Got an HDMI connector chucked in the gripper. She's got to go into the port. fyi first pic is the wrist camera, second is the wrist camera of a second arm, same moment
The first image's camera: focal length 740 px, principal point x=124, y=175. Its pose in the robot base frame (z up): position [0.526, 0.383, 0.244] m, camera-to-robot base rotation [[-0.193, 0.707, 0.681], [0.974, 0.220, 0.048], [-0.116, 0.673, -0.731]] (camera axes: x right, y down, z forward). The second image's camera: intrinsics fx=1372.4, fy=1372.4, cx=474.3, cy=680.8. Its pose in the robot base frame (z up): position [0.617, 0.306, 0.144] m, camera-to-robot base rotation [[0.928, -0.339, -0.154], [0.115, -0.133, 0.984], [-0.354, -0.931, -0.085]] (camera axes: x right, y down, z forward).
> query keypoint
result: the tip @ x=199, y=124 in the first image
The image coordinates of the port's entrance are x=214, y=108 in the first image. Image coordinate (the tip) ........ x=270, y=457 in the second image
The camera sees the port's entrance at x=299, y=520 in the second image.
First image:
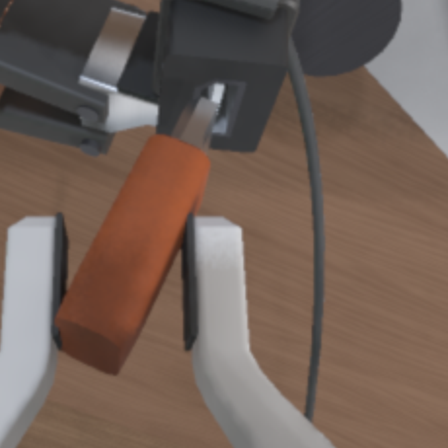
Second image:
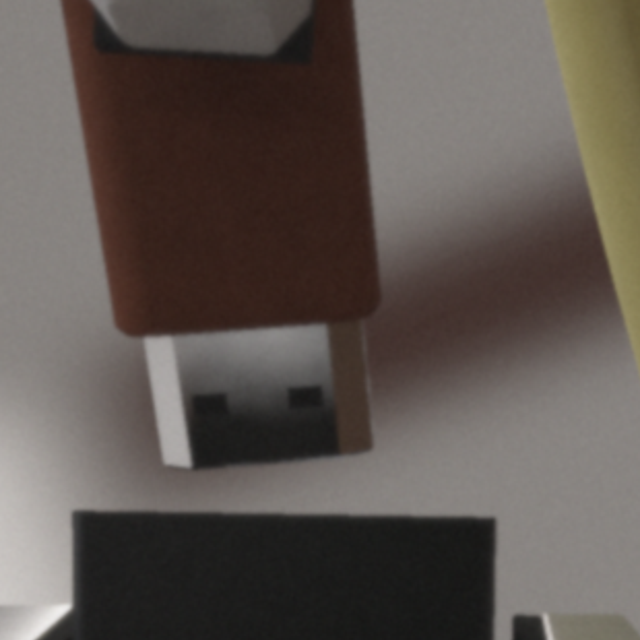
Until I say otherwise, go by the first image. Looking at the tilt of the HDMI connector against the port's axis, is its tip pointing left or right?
Right

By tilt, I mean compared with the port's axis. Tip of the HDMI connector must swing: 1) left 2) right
1

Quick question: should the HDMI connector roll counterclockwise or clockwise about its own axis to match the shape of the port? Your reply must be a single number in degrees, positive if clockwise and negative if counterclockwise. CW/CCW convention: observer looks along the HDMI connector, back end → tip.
1

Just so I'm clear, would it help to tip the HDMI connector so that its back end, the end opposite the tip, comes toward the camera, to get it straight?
No

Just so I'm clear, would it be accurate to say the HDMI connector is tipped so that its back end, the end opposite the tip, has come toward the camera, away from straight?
Yes

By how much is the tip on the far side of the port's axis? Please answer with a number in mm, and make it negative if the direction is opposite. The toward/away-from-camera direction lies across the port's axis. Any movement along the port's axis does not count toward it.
-2

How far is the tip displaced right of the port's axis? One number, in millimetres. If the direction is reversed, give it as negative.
-2
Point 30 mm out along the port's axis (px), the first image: x=202, y=294
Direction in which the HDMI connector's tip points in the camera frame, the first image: [0.42, -0.77, 0.47]
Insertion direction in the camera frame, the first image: [0.11, -0.90, 0.43]
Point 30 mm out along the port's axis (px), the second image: x=302, y=73
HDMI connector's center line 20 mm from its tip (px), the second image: x=228, y=138
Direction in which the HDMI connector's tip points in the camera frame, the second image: [0.07, 0.92, 0.38]
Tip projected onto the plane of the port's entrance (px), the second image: x=269, y=518
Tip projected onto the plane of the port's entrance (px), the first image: x=201, y=101
